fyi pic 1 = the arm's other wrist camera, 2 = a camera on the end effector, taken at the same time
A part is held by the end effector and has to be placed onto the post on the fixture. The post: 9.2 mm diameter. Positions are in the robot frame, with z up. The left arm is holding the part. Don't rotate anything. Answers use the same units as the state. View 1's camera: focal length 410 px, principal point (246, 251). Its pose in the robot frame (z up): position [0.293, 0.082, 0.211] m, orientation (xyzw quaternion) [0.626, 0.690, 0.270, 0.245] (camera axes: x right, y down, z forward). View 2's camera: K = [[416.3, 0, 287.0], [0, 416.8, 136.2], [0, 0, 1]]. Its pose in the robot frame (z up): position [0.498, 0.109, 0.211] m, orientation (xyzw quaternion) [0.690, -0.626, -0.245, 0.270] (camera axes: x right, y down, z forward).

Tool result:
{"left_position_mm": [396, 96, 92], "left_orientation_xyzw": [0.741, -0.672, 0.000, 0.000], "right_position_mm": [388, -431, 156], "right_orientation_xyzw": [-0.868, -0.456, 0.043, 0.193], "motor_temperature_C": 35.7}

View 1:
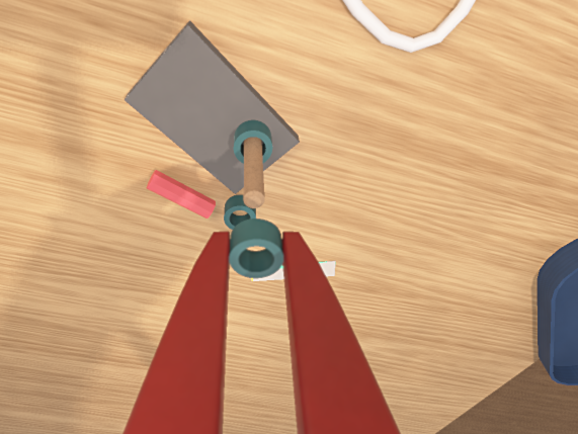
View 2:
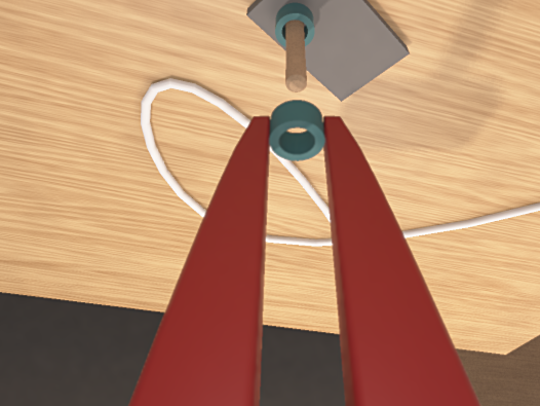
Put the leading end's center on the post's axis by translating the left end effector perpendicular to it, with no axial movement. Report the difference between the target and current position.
[-1, 0, 0]
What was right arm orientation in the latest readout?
[-0.868, -0.456, 0.043, 0.193]
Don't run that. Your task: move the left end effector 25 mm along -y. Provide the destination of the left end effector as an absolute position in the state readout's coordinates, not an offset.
[396, 71, 92]
